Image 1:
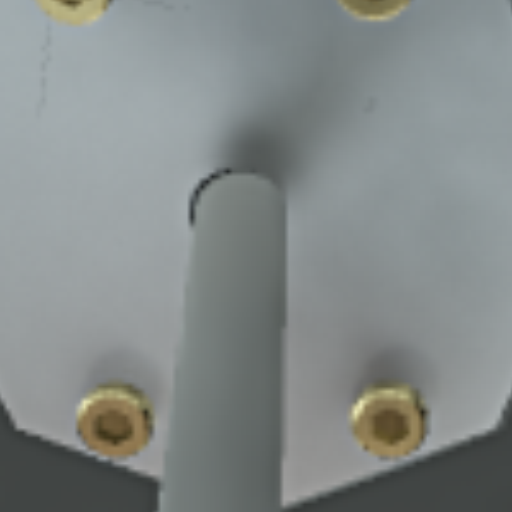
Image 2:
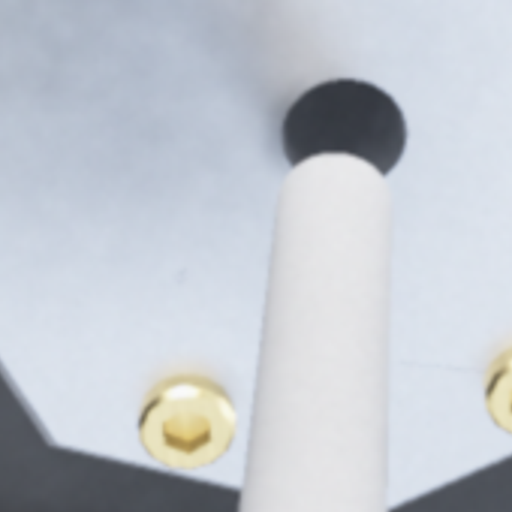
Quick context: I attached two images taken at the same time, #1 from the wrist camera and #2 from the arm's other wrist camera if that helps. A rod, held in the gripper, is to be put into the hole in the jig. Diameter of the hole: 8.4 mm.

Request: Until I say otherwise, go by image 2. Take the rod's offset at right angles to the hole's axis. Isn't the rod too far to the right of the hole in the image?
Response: No
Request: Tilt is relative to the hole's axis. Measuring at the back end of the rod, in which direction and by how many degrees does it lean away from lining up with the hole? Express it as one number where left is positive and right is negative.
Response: +5°
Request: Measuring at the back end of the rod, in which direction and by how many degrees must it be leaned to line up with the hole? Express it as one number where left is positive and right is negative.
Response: -5°
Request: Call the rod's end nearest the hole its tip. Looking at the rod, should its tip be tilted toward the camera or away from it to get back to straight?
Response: toward
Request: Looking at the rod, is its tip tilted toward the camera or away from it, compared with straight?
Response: away
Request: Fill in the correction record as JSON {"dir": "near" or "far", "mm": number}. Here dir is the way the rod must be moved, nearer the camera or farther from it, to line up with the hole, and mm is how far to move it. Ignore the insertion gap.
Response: {"dir": "near", "mm": 2}
